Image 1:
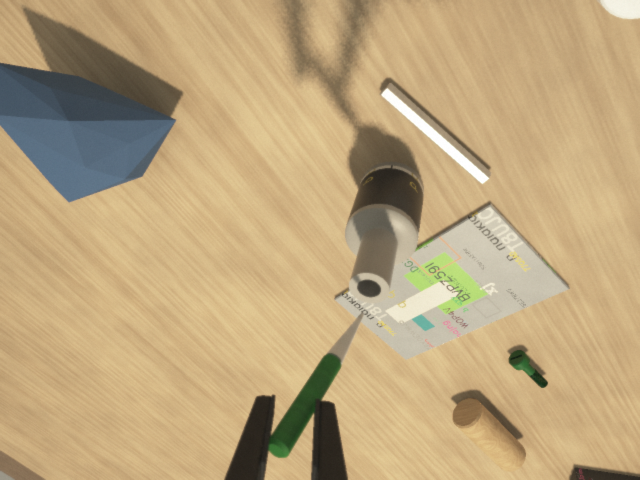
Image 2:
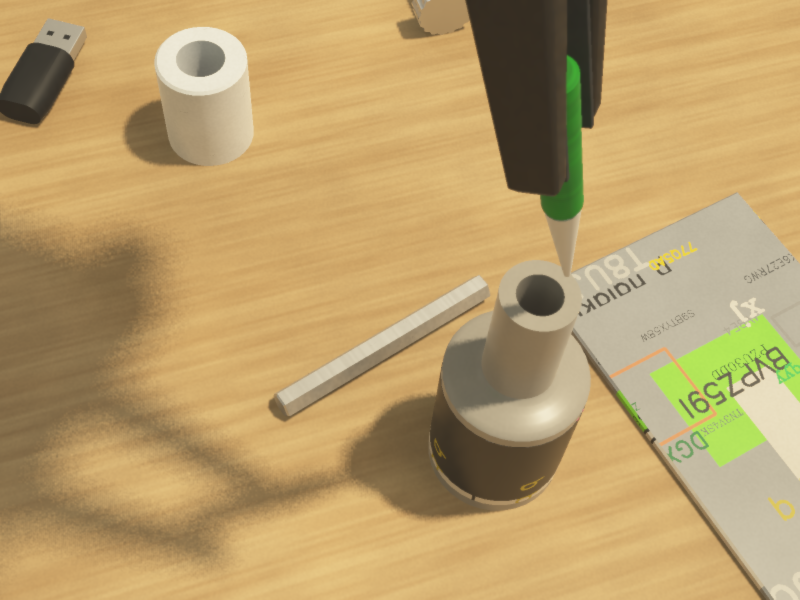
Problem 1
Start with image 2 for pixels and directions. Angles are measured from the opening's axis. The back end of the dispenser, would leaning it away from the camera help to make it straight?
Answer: Yes

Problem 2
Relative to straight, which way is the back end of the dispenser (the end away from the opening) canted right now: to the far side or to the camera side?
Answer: Camera side

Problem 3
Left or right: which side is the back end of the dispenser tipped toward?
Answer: Left

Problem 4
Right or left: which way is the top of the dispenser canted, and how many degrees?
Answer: Left, 9 degrees

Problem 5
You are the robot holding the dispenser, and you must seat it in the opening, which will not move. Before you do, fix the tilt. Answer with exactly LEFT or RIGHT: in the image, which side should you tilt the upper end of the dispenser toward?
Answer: RIGHT

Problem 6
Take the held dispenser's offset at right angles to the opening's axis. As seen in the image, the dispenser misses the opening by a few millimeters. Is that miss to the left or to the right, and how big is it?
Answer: To the right, 4 mm

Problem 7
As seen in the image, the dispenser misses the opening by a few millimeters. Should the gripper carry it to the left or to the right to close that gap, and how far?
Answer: To the left, 4 mm

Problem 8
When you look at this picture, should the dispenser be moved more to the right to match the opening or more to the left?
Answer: left
